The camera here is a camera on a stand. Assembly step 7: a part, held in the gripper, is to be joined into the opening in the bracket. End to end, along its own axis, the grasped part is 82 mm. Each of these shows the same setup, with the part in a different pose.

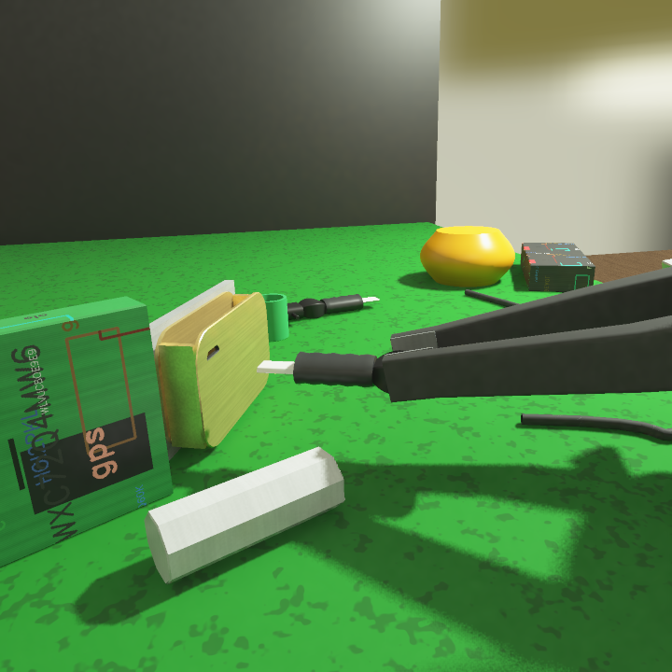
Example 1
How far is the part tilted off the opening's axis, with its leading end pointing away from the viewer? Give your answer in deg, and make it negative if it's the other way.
0

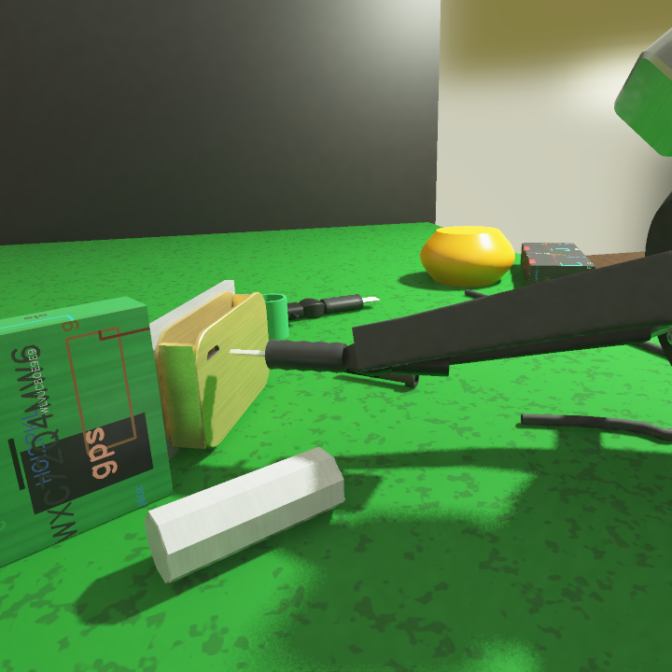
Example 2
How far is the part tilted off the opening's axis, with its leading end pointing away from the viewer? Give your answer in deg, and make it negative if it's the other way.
-1

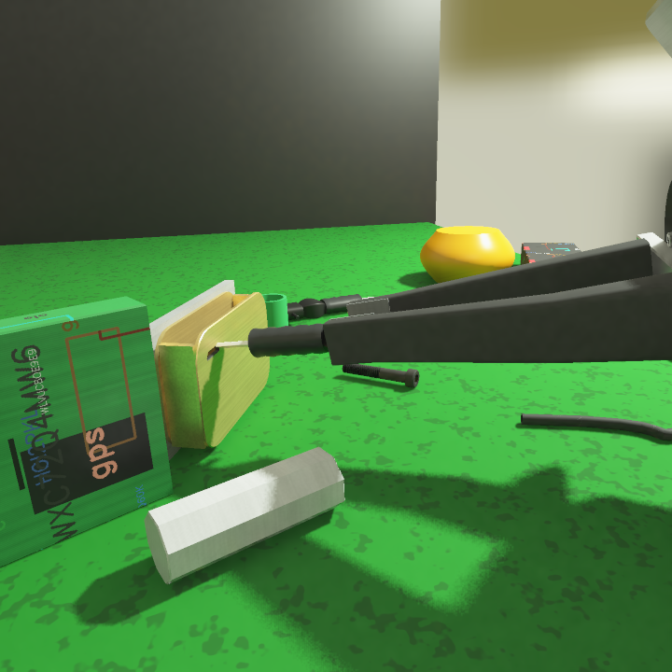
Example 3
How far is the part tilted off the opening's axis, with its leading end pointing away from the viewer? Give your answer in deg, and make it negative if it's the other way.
4

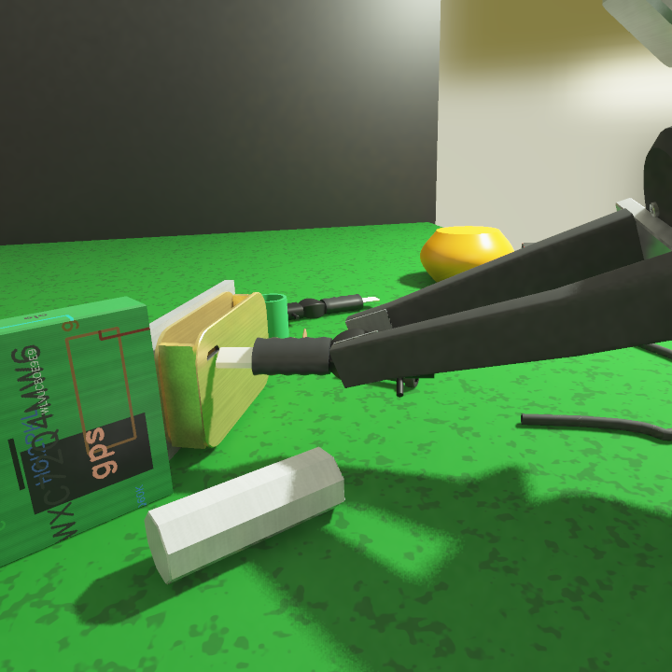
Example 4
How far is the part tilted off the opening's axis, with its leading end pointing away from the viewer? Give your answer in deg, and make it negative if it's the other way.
-3

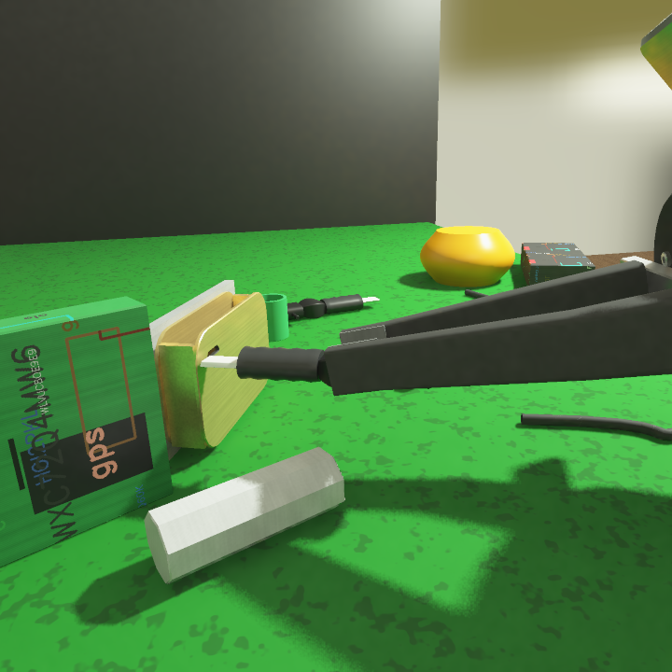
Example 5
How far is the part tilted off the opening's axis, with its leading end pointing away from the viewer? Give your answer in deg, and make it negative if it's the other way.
0

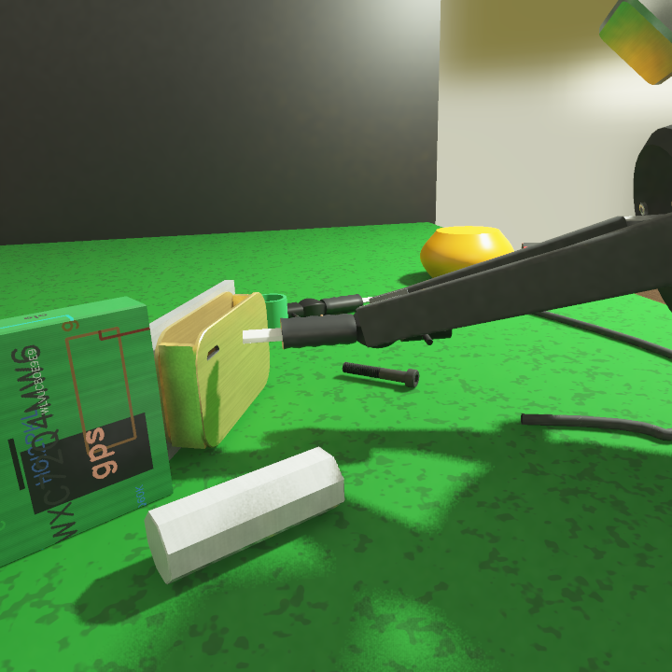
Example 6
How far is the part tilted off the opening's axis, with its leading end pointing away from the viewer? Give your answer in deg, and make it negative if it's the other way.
-19

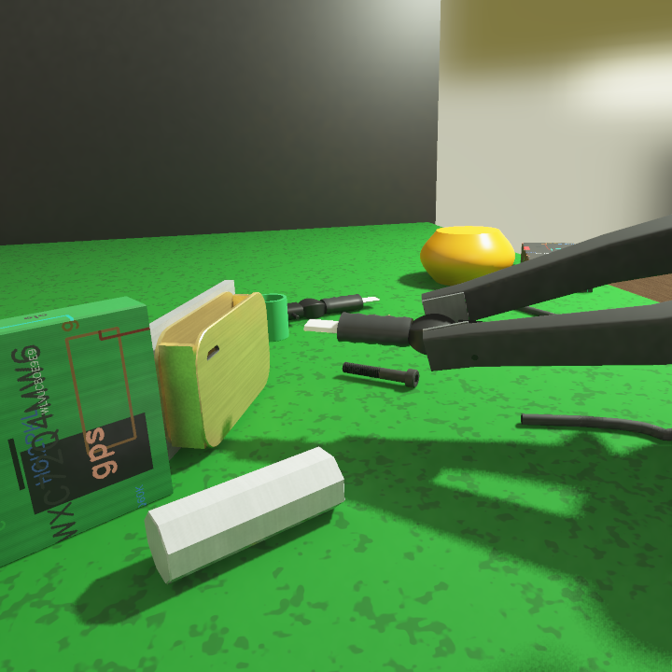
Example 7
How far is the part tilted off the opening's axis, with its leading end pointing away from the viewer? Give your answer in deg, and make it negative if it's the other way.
3

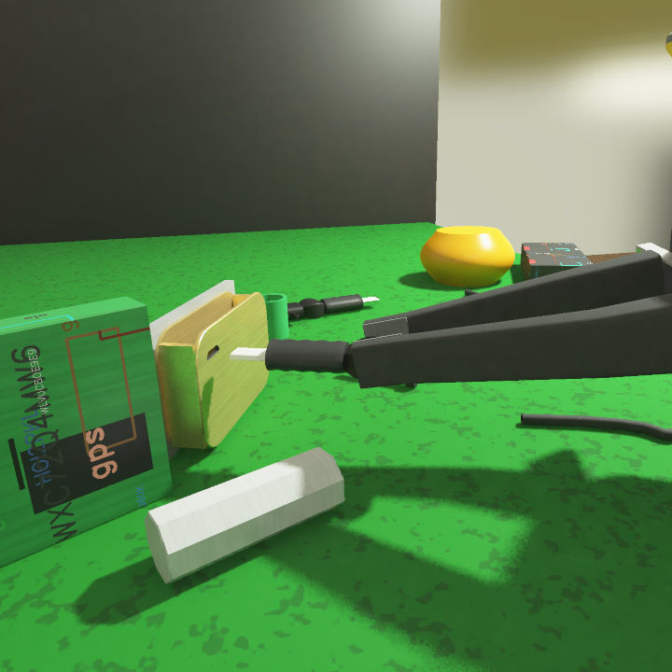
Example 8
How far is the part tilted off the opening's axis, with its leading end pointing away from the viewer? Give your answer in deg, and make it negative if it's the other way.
0
